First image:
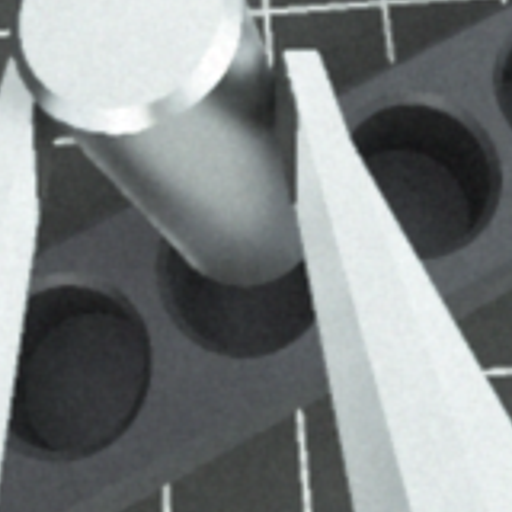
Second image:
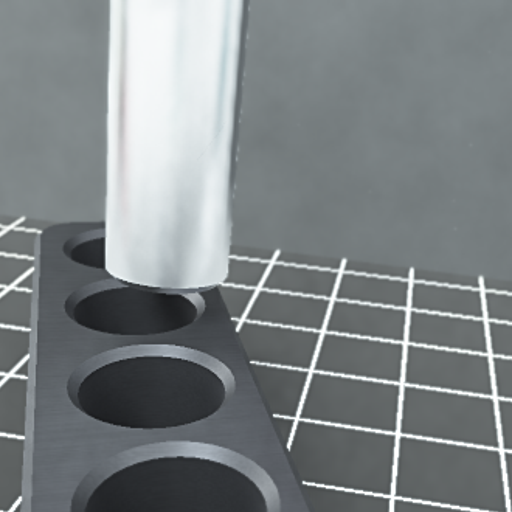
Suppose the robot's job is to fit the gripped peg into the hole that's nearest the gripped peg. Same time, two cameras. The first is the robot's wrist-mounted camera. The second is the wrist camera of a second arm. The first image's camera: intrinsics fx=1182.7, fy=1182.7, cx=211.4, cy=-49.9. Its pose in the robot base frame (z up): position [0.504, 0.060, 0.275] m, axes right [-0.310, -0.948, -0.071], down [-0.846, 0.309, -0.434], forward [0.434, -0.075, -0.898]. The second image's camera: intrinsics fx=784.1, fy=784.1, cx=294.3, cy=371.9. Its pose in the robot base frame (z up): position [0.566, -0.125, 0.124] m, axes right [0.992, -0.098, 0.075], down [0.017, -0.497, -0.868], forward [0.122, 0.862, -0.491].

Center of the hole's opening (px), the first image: (243, 266)
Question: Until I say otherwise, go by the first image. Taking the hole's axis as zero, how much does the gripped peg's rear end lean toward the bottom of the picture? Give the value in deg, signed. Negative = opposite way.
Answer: -0.8
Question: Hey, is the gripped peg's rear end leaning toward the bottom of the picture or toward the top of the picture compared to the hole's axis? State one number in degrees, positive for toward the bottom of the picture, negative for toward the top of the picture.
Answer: -0.8
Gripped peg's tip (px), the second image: (166, 277)
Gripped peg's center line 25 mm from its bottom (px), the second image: (172, 172)
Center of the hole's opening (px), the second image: (135, 303)
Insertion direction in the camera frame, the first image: [0.07, 0.43, 0.90]
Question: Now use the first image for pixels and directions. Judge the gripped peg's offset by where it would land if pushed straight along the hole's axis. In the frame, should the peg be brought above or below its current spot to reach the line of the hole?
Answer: Below
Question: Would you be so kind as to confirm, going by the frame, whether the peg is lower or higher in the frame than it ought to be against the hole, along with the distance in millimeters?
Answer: Higher, 8.6 mm
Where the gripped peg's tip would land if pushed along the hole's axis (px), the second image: (167, 311)
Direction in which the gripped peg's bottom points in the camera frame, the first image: [0.18, 0.44, 0.88]
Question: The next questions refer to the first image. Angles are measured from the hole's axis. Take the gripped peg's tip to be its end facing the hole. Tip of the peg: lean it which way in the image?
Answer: Left
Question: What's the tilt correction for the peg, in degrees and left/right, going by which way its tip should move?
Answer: 6.5° left
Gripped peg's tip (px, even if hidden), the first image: (247, 211)
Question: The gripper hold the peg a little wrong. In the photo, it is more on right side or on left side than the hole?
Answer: Right side
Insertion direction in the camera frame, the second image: [-0.08, 0.87, 0.49]
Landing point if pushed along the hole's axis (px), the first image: (249, 222)
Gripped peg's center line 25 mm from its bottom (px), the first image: (224, 175)
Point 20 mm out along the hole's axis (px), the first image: (238, 244)
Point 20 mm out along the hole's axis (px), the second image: (133, 227)
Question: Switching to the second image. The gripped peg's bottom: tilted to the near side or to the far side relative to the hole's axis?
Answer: Near side
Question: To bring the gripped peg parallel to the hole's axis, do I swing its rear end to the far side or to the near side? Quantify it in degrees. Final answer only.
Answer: 5.7° to the near side
